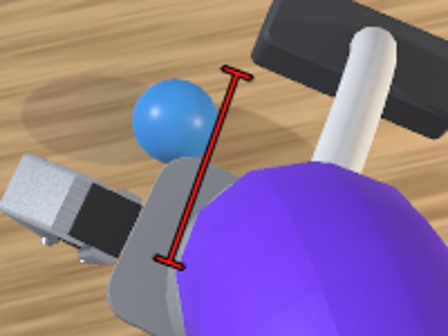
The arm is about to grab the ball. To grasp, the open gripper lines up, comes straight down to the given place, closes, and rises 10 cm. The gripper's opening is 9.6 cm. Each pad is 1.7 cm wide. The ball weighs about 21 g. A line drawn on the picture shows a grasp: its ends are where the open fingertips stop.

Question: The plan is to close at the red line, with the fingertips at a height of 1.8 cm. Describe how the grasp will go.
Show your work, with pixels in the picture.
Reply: Open fingertips: (169, 262) and (237, 73)
Way in: clear.
The fingers overlap it by 1.9 cm from their tips.
They only catch its edge, so the first finger pushes it aside.
Answer: A finger catches its edge, and pushes it aside.
